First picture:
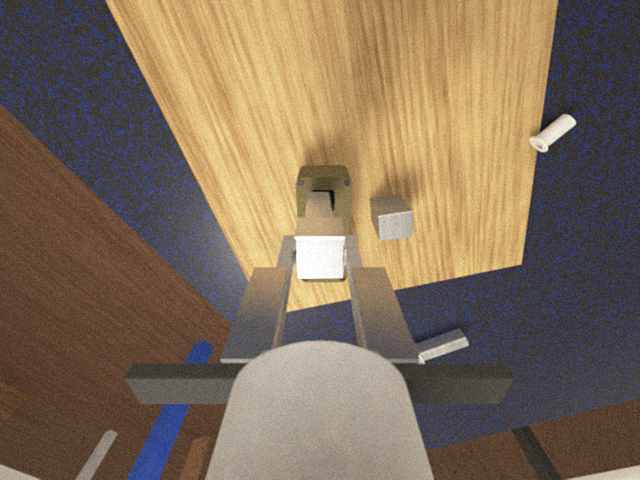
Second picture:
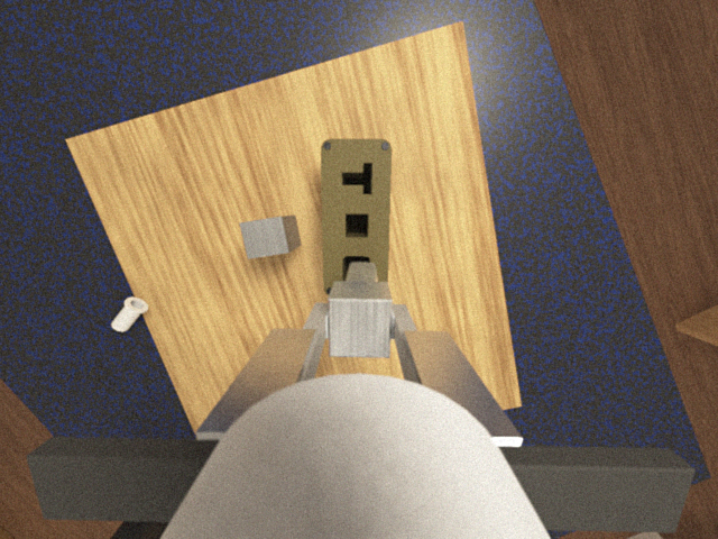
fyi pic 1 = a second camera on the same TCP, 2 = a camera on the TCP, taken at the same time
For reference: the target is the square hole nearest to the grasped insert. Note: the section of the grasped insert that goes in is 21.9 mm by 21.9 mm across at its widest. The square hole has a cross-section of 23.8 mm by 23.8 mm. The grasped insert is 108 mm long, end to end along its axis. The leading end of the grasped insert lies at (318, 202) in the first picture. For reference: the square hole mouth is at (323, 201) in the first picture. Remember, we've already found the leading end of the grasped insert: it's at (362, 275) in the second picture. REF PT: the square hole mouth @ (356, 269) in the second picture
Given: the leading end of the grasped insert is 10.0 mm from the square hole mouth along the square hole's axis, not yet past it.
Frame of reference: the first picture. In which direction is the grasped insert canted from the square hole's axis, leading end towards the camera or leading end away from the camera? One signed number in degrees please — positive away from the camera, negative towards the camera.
2
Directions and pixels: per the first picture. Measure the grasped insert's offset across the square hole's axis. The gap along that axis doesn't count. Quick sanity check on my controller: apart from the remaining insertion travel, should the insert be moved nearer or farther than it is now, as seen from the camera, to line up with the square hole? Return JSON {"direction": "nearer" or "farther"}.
{"direction": "farther"}
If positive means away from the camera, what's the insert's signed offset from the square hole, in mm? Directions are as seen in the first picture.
-2.4 mm
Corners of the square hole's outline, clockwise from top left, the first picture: (311, 189), (335, 189), (334, 211), (311, 211)
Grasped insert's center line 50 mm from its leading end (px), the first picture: (318, 222)
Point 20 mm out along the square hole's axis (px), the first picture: (323, 208)
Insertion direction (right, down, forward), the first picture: [0.00, -0.50, 0.86]
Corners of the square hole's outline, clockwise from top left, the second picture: (342, 256), (370, 256), (370, 283), (342, 282)
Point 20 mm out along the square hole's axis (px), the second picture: (356, 274)
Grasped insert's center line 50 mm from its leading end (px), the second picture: (361, 293)
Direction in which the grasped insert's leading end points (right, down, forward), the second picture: [0.02, -0.25, 0.97]
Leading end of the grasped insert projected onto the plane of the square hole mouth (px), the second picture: (362, 272)
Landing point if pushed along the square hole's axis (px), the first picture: (318, 198)
